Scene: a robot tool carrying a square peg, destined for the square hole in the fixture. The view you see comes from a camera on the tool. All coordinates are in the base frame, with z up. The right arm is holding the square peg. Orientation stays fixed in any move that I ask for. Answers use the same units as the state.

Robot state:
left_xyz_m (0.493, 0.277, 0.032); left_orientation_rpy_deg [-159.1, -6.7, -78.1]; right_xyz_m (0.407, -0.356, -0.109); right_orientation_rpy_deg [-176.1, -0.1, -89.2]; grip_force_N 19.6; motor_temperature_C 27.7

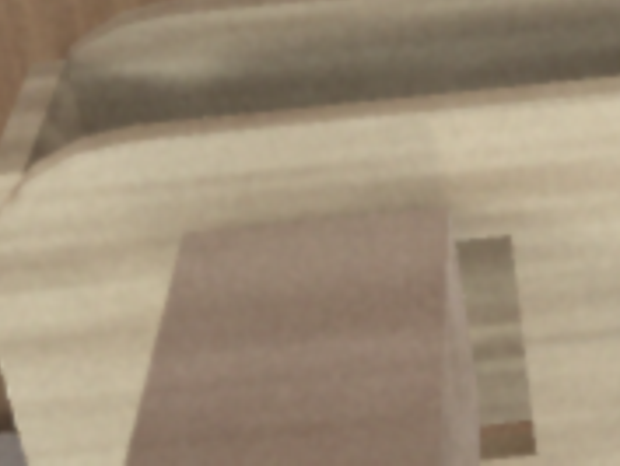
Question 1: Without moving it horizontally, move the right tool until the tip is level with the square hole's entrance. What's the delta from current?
(0.000, 0.000, 0.000)
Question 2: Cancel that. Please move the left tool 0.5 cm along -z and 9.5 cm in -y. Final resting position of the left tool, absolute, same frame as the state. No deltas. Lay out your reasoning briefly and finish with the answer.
Now at (0.493, 0.277, 0.032)
Move by (0.000, -0.095, -0.005)
x: 0.493 + 0.000 = 0.493
y: 0.277 - 0.095 = 0.182
z: 0.032 - 0.005 = 0.027
Final answer: (0.493, 0.182, 0.027)
